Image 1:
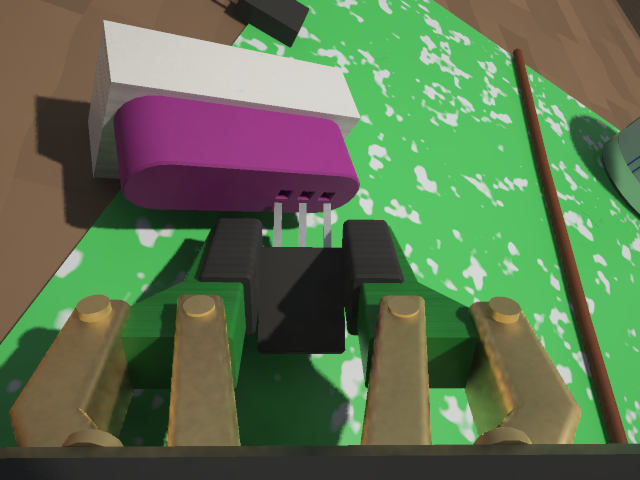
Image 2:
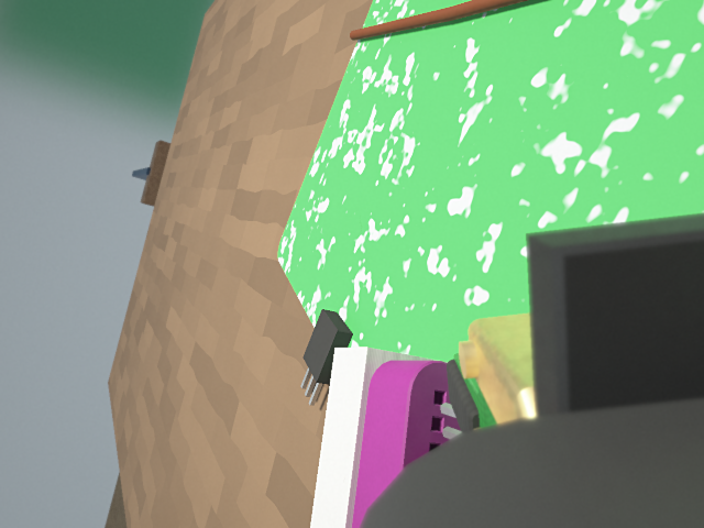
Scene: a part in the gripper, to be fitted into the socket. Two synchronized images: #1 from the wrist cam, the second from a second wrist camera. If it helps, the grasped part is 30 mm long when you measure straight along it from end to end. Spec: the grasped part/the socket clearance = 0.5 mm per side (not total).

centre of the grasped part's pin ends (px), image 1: (302, 204)
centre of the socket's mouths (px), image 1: (306, 195)
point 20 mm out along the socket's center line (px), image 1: (332, 281)
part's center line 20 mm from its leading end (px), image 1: (301, 299)
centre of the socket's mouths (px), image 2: (437, 424)
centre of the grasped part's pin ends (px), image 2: (445, 431)
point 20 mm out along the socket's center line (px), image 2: (511, 437)
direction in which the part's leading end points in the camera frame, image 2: [-0.68, -0.08, 0.73]
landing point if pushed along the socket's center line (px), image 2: (439, 430)
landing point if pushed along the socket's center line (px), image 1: (300, 197)
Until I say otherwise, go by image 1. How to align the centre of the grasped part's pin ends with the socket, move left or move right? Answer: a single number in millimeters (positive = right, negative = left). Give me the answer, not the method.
1
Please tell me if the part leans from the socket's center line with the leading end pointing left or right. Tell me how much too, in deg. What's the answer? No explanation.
right, 16°
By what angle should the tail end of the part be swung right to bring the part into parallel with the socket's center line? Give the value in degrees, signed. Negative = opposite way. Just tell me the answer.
16
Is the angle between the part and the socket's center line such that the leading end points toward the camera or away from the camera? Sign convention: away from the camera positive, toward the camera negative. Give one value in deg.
-8
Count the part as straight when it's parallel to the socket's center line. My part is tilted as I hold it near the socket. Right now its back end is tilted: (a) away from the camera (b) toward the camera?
a
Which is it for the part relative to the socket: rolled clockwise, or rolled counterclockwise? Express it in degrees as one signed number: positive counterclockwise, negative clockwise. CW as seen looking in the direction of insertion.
27
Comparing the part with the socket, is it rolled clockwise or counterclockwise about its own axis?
counterclockwise
